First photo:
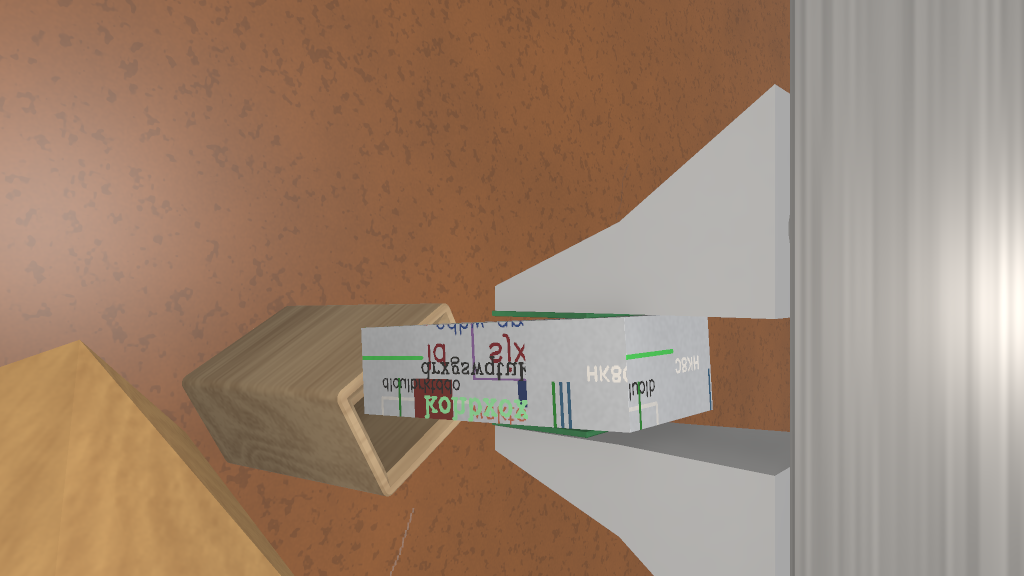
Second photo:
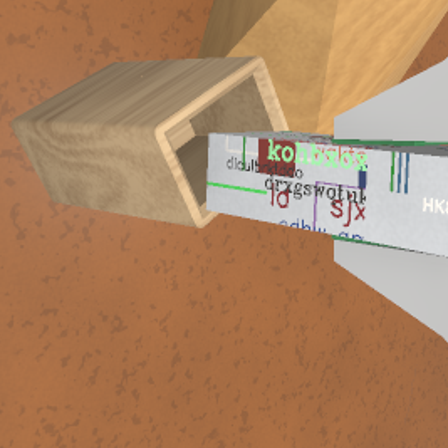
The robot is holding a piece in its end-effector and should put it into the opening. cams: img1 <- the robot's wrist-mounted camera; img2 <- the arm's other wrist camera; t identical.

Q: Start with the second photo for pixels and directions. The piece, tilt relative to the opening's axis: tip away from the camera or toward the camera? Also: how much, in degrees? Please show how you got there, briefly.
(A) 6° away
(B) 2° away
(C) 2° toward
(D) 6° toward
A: If it were straight, the piece would be seen about 46° from end-on
It's seen about 48° from end-on
Its rear end leans 48 - 46 = 2° away from the camera, so its tip points toward the camera
So: C
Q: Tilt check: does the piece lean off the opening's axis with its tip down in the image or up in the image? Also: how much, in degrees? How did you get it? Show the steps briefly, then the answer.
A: Tip at (250,167)
30 mm back along its center line: (380,185)
If it were straight, that would be at (377,179)
The difference has a component of 5.8 px down in the image
At about 5.89 px/mm, that's 5.8 / 5.89 = 1.0 mm
Its rear end leans asin(1.0 / 30) = 2° that way, so its tip points up in the image
So: up, 2°
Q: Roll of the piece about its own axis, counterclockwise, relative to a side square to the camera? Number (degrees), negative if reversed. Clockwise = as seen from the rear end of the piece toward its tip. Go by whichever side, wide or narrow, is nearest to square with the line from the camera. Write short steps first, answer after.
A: Across its tip, its midline runs from (248,203) to (251,131)
Square to the camera, that would run from (245,203) to (255,132)
So it's rolled about 9° counterclockwise
So: 9
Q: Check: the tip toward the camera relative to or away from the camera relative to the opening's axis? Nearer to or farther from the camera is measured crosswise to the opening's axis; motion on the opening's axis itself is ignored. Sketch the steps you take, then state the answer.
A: The second photo: tip at (250,167), opening at (233,138)
The first photo: tip at (414,365), opening at (419,395)
Let g be the gap along the axis, d the offset away from the second photo's camera, and s the offset downward in the second photo
s ≈ 5.5 mm
In the second photo it looks 3.7 mm out along the axis: 0.7 g + 0.72 d - 0.02 s = 3.7
In the first photo it looks -1.5 mm out along the axis: 0.71 g - 0.7 d - 0.05 s = -1.5
Solving: g = 1.8 mm, d = 3.6 mm
So: away
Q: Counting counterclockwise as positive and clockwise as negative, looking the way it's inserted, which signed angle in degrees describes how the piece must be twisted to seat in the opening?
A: 30°
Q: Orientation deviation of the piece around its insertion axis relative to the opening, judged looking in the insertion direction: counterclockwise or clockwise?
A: clockwise
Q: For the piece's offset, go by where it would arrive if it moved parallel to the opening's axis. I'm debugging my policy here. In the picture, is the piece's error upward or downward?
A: Downward
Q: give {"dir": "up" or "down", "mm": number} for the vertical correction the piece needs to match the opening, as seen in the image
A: {"dir": "up", "mm": 5.5}
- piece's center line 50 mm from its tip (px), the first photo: (669,367)
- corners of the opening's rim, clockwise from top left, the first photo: (356,400), (444,323), (472,391), (392,474)
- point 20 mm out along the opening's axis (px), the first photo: (506,403)
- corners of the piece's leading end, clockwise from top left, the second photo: (208,133), (289,131), (286,197), (205,209)
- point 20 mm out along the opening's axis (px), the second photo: (313,142)
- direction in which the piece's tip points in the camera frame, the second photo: [-0.82, -0.06, 0.57]
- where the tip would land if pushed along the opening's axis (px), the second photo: (243,167)
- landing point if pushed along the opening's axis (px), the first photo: (406,364)
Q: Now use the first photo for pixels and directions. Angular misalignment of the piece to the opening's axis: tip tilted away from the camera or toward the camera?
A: away
